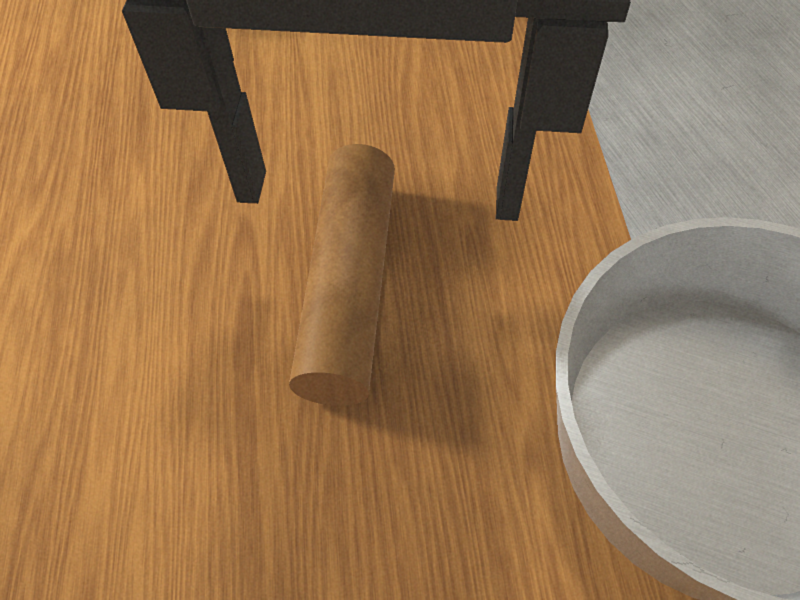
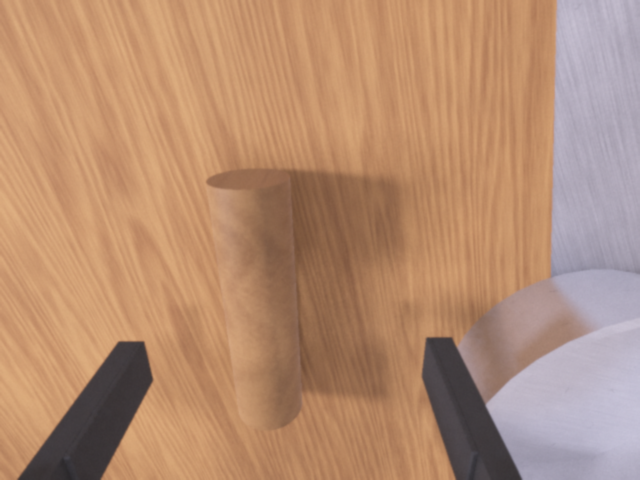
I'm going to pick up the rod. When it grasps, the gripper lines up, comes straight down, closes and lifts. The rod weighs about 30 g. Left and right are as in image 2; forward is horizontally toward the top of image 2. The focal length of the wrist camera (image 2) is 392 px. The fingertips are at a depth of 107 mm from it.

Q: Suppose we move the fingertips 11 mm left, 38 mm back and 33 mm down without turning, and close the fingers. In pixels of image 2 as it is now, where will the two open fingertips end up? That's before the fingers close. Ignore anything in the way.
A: (171, 380) and (364, 377)

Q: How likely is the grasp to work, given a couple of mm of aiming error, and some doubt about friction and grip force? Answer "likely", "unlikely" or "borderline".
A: borderline
